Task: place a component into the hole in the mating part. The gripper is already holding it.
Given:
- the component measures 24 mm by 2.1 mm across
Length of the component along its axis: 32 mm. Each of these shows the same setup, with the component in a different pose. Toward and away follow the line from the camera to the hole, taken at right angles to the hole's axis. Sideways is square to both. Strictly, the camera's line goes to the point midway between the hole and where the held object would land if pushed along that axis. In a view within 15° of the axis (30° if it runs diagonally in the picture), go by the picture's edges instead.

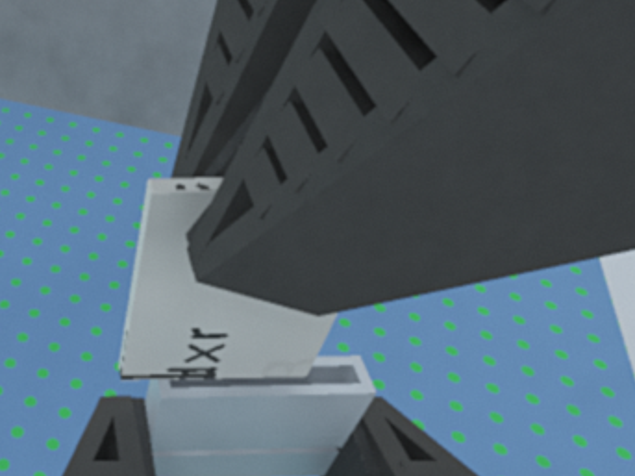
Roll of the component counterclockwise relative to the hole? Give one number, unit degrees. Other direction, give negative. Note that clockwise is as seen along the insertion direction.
0

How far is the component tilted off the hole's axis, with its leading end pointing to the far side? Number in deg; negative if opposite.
0

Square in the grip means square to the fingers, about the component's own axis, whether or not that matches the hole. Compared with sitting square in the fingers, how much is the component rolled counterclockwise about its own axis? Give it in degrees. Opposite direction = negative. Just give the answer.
0
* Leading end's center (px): [211, 372]
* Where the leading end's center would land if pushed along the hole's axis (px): [210, 376]

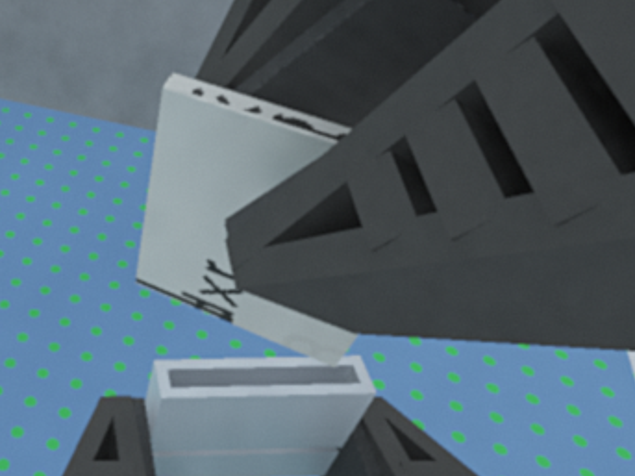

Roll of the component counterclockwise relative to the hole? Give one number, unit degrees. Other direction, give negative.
-31

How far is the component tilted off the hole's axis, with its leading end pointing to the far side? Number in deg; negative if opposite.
10

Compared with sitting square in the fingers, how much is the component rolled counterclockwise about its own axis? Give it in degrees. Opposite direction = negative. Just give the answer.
-30
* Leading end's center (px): [233, 316]
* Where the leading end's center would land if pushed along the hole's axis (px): [213, 378]

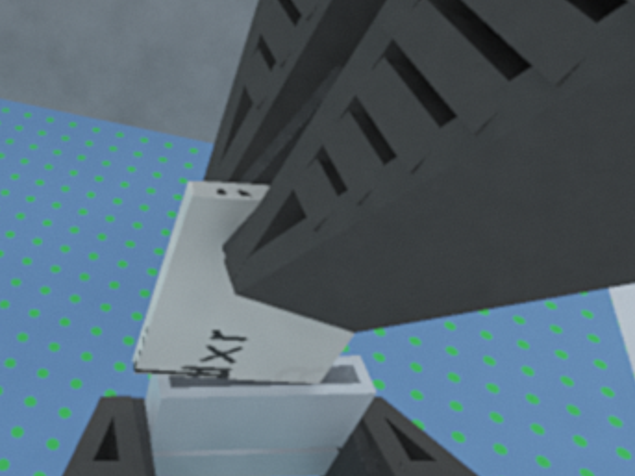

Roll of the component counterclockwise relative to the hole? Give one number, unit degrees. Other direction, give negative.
-3

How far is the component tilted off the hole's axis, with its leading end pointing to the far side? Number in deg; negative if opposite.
1

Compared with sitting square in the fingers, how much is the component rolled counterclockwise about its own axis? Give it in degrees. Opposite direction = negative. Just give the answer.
-3
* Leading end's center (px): [225, 372]
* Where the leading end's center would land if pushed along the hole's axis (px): [223, 376]

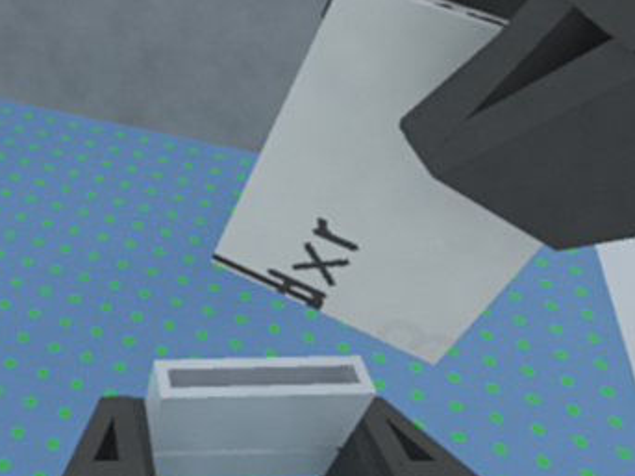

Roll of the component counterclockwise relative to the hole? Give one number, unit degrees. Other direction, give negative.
-30

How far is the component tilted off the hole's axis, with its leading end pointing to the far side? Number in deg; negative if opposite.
-7

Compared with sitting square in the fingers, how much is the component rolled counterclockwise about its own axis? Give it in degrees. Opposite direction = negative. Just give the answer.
-31
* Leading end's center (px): [318, 305]
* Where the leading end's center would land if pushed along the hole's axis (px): [272, 406]

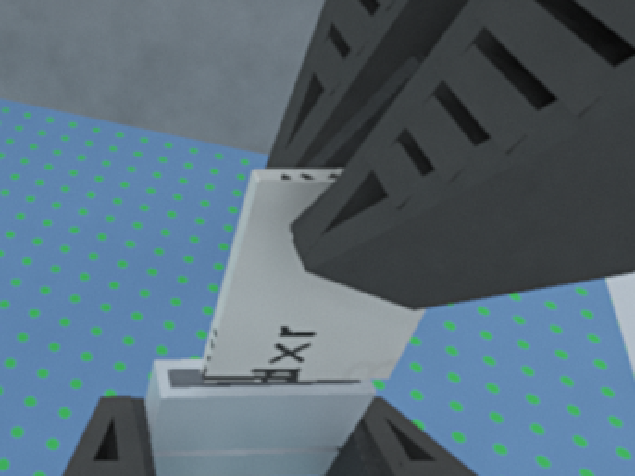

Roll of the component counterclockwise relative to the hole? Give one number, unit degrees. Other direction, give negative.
0

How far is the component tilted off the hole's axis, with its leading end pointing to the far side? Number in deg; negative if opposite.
-4

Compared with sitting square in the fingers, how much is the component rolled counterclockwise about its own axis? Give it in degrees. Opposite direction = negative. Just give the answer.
0
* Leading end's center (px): [293, 374]
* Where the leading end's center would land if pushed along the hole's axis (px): [292, 376]

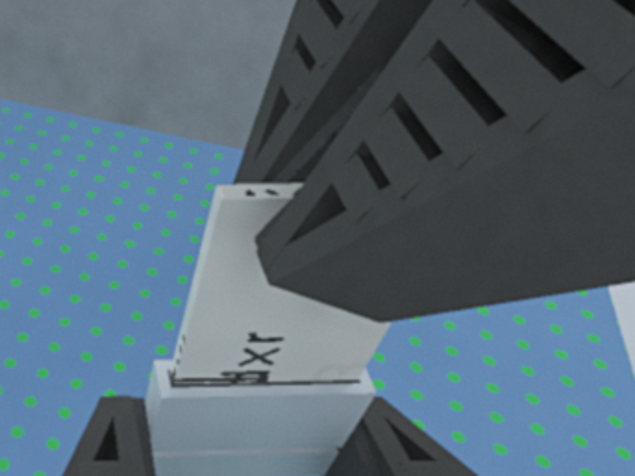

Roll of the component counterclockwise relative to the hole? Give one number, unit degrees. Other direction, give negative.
0

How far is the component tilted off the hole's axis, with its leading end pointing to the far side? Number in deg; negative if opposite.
0

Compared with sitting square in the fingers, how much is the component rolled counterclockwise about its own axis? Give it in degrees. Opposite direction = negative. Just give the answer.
0
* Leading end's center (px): [263, 375]
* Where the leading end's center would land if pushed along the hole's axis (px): [263, 376]

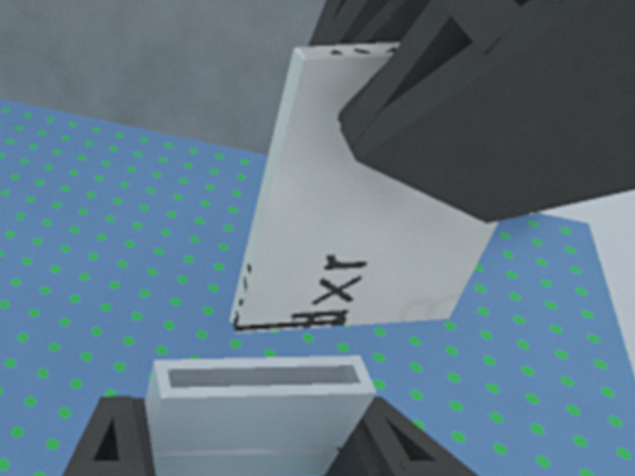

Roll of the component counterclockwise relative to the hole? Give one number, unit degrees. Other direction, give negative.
3

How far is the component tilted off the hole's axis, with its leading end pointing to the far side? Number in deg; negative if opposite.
-4

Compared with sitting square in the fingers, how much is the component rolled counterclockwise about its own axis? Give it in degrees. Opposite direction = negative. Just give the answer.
7
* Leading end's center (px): [338, 320]
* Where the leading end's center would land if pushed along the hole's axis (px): [299, 398]

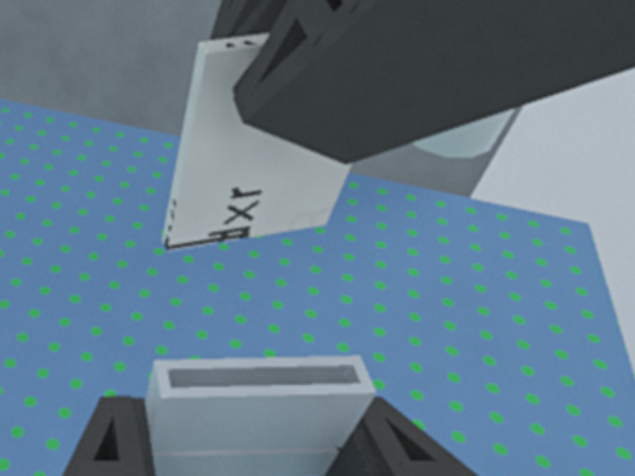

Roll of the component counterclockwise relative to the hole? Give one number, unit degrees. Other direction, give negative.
10

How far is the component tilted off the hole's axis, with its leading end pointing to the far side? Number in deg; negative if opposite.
3

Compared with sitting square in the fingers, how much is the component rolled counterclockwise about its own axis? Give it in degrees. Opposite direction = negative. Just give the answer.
10
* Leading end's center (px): [244, 233]
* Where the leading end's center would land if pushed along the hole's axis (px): [234, 267]
